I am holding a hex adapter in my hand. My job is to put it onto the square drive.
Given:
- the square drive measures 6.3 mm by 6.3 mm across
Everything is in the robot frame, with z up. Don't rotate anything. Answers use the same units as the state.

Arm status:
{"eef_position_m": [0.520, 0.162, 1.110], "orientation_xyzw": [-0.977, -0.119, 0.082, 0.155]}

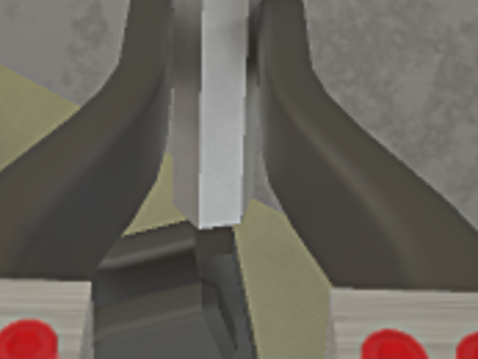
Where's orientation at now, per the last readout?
[-0.977, -0.119, 0.082, 0.155]

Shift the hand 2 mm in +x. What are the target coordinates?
[0.522, 0.162, 1.110]
